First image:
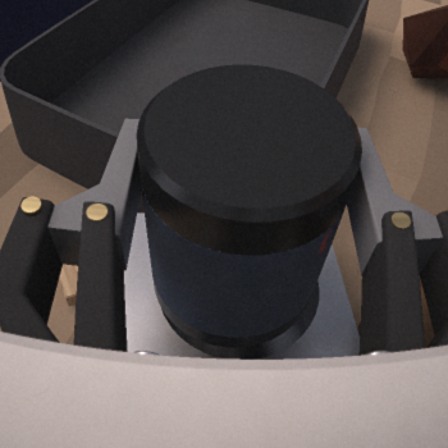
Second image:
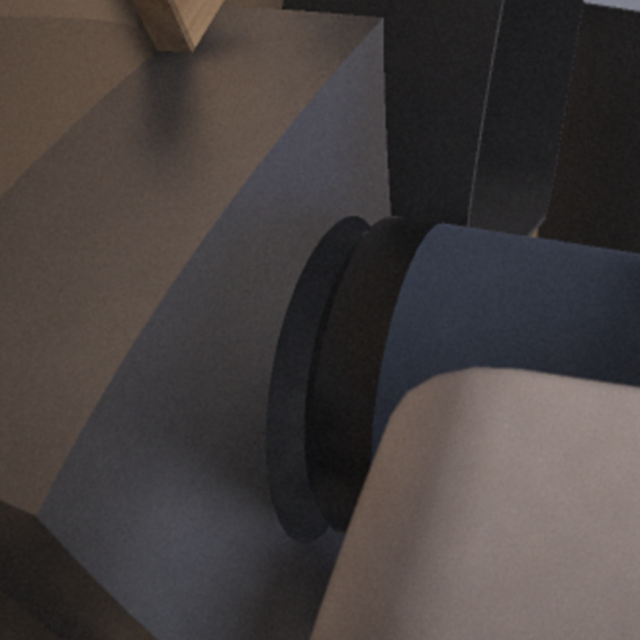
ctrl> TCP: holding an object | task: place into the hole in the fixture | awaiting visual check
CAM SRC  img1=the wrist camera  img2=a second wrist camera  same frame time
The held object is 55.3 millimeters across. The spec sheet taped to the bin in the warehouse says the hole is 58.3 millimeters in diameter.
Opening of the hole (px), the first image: [239, 286]
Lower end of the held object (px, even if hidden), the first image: [232, 278]
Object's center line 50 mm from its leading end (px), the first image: [244, 187]
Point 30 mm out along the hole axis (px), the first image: [247, 240]
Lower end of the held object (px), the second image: [361, 373]
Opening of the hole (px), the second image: [335, 381]
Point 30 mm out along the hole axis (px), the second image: [499, 411]
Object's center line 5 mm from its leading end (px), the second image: [388, 379]
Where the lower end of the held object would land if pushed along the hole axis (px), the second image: [334, 368]
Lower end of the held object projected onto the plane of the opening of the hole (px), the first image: [231, 285]

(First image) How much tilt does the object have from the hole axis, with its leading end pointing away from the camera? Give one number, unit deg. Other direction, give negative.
0

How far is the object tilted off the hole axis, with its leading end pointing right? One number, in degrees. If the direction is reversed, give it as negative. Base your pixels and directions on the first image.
0
